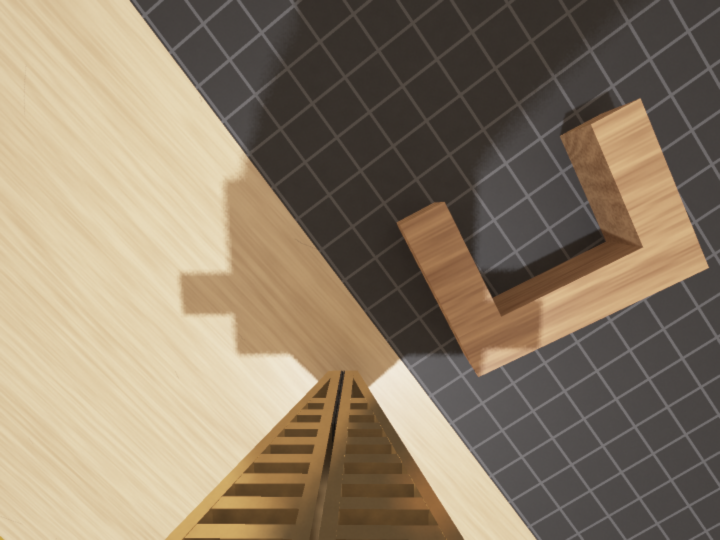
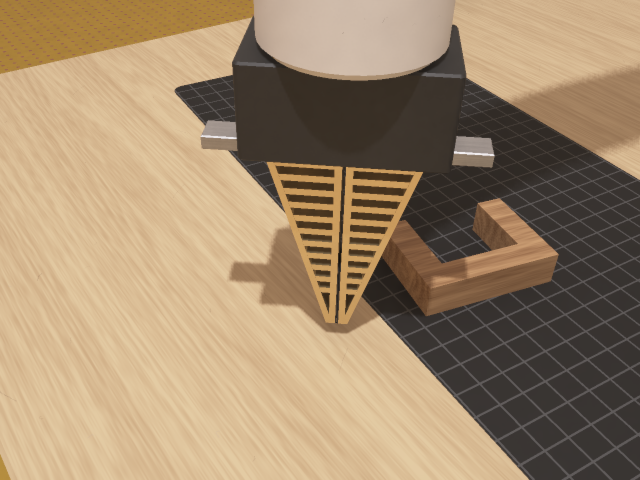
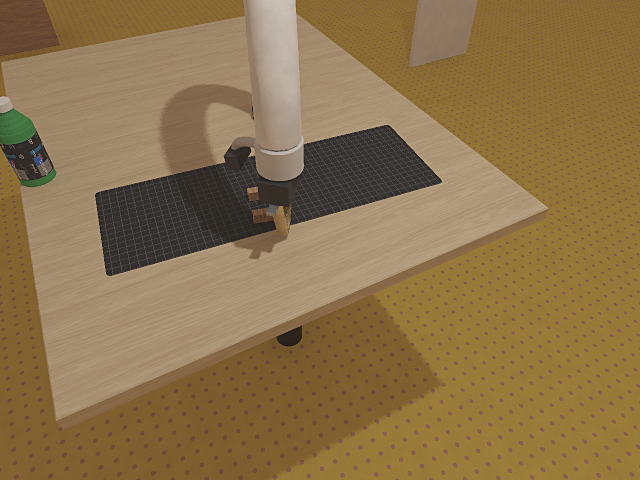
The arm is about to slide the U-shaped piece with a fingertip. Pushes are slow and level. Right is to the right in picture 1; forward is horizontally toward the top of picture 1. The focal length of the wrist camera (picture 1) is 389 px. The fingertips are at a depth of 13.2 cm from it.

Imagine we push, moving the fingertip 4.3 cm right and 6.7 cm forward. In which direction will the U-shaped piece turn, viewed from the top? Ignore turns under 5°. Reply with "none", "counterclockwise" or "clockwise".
clockwise
